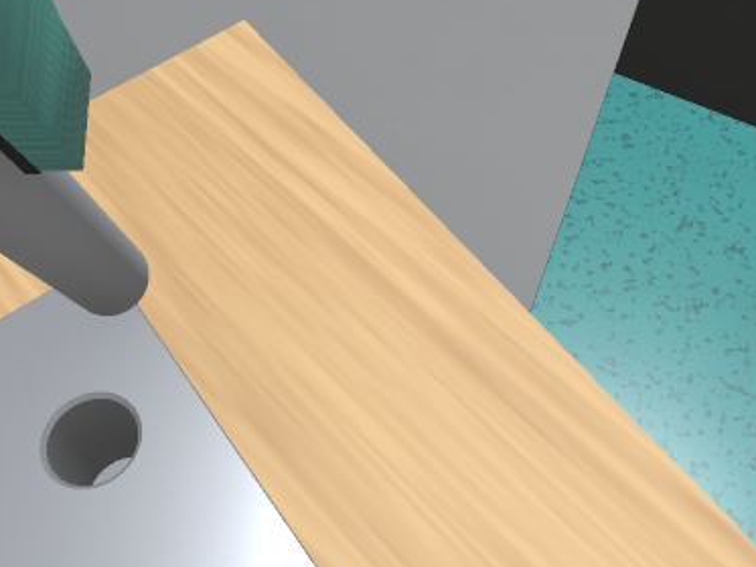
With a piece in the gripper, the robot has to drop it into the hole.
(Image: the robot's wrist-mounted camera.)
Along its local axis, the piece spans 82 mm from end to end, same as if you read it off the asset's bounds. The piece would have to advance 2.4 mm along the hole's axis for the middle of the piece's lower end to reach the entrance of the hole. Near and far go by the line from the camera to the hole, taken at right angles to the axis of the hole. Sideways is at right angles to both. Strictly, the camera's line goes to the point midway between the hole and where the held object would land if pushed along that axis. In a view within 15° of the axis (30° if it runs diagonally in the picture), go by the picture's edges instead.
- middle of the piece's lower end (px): (110, 277)
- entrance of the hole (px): (91, 439)
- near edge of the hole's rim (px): (109, 476)
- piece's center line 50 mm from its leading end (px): (9, 190)
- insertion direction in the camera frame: [0.06, 0.62, 0.79]
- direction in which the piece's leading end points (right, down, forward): [0.00, 0.30, 0.95]
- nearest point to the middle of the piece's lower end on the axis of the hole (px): (86, 432)
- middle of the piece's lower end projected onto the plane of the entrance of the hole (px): (113, 285)

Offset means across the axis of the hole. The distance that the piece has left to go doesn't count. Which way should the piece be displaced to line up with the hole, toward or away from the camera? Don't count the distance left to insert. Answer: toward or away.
toward

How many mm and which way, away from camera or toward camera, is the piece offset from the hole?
22.3 mm away from the camera.

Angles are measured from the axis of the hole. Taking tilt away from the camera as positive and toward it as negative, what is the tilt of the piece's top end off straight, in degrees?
-20°

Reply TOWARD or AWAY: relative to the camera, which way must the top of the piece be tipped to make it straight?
AWAY

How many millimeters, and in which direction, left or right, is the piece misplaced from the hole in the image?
13.7 mm, right

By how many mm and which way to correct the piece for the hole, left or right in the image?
13.7 mm left
